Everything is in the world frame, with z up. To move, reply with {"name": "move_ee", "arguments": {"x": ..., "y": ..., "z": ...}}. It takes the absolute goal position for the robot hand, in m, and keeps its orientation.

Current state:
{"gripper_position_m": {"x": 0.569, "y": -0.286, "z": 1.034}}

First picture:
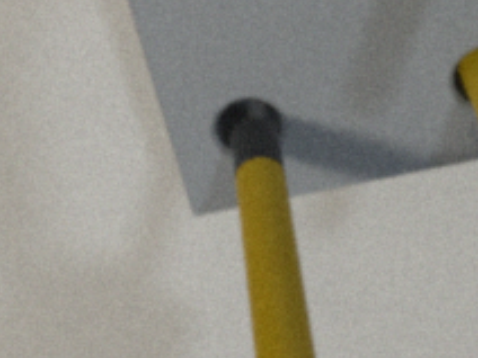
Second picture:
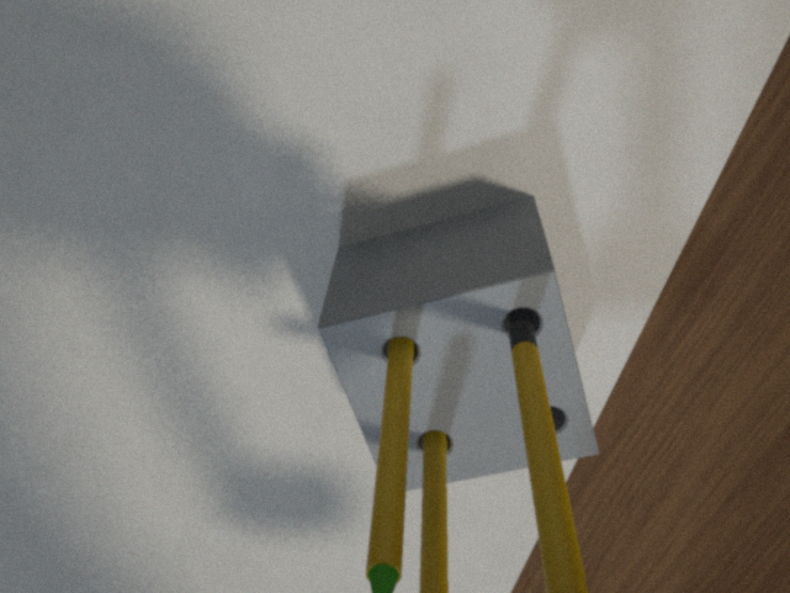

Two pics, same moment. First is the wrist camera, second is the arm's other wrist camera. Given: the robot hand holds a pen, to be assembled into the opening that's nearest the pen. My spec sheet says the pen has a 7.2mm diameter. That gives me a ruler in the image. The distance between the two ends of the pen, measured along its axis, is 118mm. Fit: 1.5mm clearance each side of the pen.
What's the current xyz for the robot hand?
{"x": 0.569, "y": -0.286, "z": 1.034}

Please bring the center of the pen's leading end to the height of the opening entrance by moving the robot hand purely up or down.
{"name": "move_ee", "arguments": {"x": 0.569, "y": -0.286, "z": 1.032}}
